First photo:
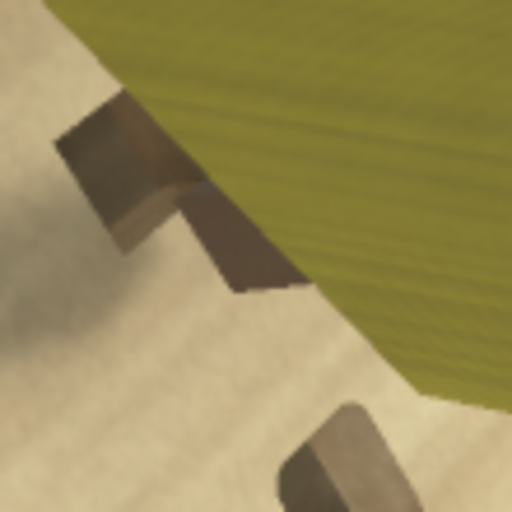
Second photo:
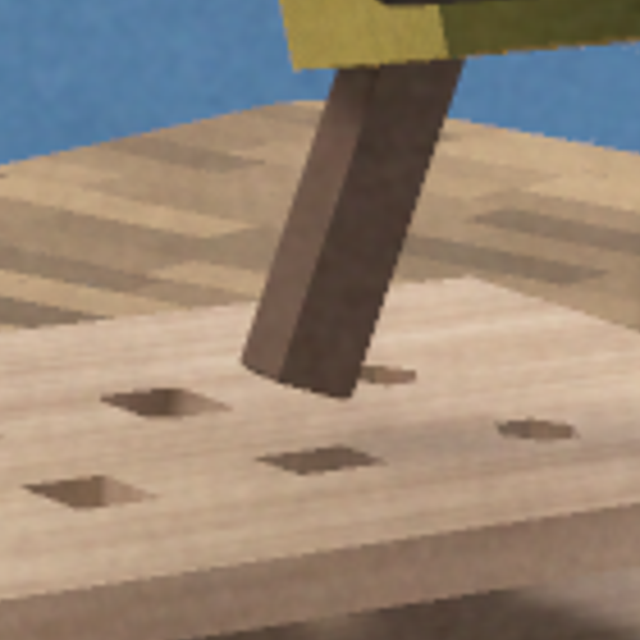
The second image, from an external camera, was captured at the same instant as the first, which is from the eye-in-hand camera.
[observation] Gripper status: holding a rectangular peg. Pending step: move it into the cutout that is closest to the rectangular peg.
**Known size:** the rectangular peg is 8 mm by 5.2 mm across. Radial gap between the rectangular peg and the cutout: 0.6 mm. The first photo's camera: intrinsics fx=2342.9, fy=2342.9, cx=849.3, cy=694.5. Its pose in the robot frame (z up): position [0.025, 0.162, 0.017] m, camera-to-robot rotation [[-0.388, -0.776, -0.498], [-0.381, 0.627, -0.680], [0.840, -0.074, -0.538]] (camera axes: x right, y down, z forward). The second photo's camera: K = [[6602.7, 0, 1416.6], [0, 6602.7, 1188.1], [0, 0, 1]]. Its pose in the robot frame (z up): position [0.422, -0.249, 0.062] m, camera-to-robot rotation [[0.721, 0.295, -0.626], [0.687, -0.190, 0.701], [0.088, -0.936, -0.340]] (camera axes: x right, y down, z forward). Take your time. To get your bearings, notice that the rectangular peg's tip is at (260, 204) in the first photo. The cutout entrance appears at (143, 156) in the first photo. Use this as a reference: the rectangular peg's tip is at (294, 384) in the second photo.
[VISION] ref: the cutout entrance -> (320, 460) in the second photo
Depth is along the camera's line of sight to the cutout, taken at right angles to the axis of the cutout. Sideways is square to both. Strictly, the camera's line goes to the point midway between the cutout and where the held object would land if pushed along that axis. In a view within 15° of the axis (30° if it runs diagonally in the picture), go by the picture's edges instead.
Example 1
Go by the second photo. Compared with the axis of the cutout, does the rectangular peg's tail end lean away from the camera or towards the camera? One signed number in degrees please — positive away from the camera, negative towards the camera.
8.6
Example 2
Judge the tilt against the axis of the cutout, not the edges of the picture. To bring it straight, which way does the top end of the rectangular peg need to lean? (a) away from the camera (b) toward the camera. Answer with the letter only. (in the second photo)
b
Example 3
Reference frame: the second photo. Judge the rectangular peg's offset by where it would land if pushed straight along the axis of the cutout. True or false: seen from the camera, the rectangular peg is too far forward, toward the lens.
False
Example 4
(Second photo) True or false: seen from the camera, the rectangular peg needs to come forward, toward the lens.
True
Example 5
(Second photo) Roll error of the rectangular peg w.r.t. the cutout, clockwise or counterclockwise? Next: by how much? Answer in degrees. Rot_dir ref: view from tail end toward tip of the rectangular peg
0.0°
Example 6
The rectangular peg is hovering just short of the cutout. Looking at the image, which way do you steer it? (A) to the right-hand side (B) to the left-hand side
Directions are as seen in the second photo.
A
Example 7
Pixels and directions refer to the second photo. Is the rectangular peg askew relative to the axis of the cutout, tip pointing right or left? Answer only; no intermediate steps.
left
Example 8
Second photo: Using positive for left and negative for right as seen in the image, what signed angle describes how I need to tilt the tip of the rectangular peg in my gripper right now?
-16.4°
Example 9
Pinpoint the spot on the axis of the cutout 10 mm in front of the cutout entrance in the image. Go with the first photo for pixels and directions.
(286, 114)
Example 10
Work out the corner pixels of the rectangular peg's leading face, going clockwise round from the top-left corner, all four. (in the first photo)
(181, 204), (289, 129), (335, 204), (230, 281)
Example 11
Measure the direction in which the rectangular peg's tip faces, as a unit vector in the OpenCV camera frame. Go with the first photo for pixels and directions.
[-0.65, -0.08, 0.75]
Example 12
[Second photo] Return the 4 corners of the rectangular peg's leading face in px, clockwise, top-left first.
(245, 368), (310, 386), (342, 400), (277, 383)
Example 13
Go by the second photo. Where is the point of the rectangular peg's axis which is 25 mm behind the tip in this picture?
(391, 93)
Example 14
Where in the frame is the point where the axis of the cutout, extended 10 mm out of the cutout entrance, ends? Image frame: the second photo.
(324, 340)
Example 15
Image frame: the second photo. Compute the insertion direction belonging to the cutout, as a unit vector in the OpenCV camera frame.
[-0.09, 0.94, 0.34]
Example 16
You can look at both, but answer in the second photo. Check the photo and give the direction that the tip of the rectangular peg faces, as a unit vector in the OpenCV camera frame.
[-0.34, 0.93, 0.14]
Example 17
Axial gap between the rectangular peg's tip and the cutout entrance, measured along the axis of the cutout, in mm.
5.5 mm
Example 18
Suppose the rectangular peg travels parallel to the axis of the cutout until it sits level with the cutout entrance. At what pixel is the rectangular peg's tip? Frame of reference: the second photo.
(292, 449)
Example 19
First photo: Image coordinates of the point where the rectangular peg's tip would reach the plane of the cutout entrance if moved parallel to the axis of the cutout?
(184, 224)
